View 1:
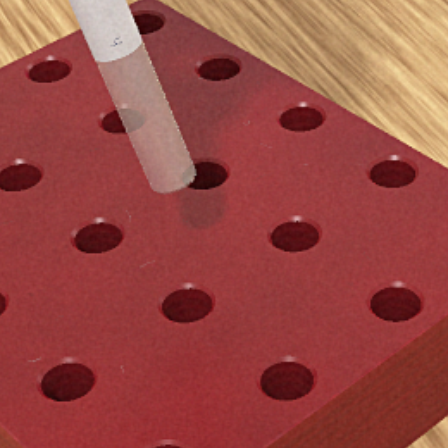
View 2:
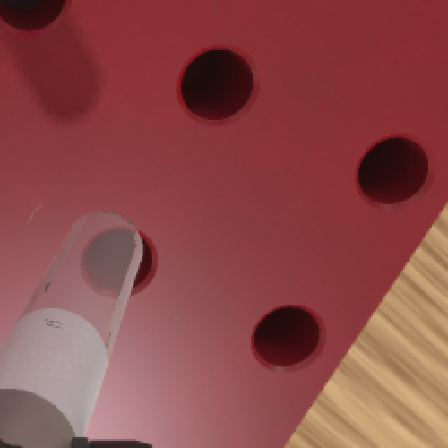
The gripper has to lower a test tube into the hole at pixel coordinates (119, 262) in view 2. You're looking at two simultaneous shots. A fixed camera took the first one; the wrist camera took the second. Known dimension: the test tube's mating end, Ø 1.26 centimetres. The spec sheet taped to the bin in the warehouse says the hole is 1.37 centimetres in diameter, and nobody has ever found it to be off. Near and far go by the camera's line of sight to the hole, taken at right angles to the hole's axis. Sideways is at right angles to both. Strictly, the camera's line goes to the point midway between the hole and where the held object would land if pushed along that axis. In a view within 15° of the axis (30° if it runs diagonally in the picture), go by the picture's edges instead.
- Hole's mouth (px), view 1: [186, 302]
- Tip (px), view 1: [174, 181]
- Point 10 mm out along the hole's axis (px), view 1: [183, 275]
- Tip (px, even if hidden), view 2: [104, 245]
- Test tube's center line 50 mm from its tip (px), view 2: [38, 394]
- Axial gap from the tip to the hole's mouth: 28.5 mm
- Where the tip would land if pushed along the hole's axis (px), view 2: [85, 193]
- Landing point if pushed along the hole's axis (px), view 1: [185, 262]
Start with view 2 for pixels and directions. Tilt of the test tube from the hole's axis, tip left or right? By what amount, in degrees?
Right, 15 degrees
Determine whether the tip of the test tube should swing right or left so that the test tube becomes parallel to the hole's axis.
Left
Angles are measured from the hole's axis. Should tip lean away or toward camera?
toward
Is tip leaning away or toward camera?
away
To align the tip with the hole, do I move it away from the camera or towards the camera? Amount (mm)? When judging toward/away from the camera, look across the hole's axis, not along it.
Away, 16.4 mm
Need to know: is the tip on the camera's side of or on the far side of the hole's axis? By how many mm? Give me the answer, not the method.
Camera's side, 16.4 mm
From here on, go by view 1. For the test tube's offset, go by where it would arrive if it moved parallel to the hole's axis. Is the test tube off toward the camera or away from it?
away
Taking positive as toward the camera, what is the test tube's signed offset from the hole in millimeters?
-16.4 mm
